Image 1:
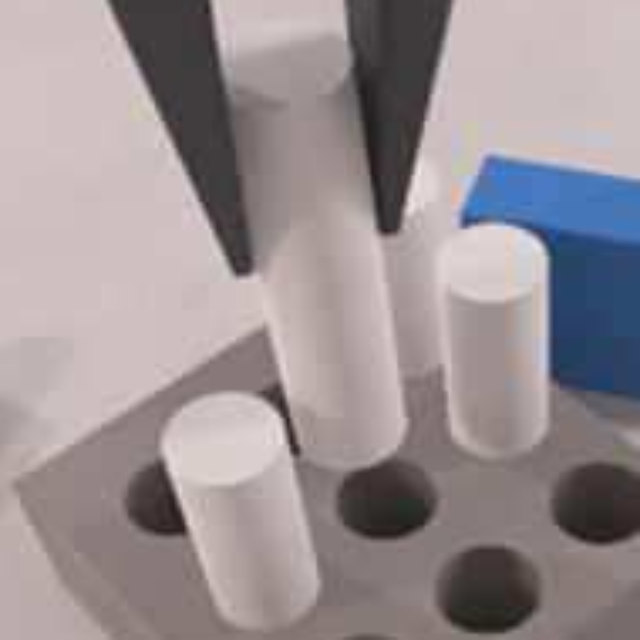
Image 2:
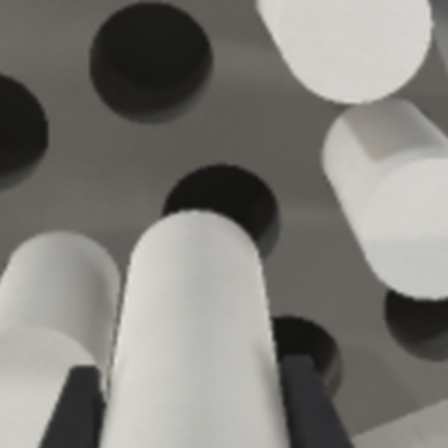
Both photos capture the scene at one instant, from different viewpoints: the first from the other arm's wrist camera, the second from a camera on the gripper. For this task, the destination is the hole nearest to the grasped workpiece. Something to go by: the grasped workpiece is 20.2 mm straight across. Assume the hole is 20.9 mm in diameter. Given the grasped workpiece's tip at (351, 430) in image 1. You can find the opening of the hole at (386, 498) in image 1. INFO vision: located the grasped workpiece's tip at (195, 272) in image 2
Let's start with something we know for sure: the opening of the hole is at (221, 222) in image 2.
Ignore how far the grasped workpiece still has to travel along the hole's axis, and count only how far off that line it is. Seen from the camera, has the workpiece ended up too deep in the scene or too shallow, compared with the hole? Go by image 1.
Too shallow
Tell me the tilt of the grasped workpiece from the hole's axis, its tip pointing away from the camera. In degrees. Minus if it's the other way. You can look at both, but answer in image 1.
0
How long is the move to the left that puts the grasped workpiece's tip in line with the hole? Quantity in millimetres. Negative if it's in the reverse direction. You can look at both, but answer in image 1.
-5
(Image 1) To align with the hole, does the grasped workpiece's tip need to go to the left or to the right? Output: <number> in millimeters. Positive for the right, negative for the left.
5
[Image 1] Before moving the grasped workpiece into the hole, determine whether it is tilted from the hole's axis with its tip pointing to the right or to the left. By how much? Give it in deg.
1° right
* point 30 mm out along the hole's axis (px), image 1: (371, 397)
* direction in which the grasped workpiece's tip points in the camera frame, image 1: [0.04, 0.54, 0.84]
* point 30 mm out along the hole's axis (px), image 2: (227, 280)
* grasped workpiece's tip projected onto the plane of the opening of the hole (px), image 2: (193, 227)
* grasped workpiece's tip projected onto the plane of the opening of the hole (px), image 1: (365, 508)
